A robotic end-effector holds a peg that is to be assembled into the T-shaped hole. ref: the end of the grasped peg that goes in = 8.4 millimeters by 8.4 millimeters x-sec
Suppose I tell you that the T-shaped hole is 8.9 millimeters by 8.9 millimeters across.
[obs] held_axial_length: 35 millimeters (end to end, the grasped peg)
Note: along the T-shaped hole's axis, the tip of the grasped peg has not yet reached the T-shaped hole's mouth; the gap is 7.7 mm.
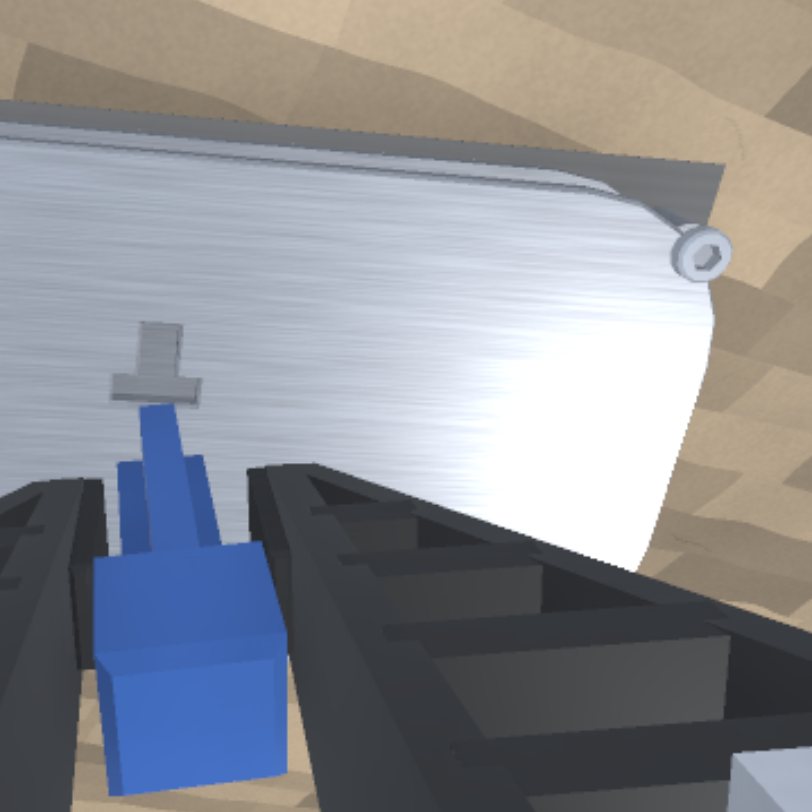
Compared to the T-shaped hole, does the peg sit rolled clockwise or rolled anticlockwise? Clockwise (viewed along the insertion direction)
anticlockwise

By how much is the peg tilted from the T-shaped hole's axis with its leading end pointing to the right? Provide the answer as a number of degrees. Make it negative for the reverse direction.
-2

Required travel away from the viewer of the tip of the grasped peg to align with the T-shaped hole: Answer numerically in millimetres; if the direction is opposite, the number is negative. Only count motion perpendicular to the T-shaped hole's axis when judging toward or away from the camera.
-4.6

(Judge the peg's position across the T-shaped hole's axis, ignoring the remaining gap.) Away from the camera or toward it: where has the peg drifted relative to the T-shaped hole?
Away from it
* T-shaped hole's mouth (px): [157, 365]
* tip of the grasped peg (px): [158, 442]
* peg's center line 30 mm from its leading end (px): [188, 667]
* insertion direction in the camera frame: [-0.08, -0.37, 0.92]
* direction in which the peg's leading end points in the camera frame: [-0.12, -0.38, 0.92]
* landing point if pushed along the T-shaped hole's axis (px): [156, 405]
